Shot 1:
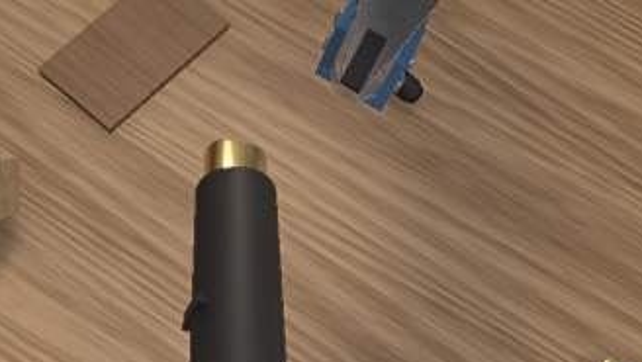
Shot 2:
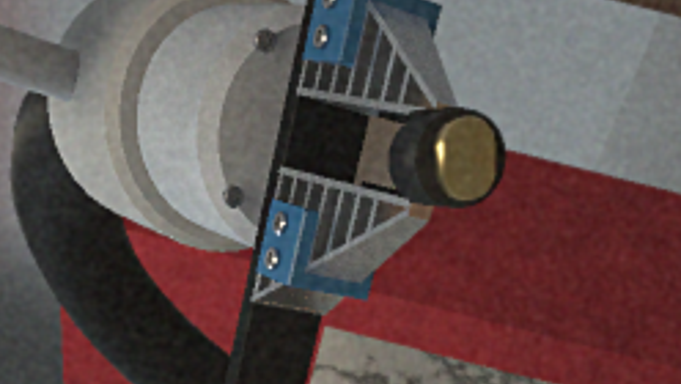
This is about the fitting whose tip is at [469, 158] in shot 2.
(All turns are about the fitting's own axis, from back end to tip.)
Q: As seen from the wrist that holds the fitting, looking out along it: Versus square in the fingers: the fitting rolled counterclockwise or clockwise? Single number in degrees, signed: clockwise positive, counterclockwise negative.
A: 18
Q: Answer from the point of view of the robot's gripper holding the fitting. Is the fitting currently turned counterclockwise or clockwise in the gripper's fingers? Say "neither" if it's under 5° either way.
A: clockwise
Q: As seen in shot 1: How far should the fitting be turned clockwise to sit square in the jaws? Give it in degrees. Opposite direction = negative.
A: -18
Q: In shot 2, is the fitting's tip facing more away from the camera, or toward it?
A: toward
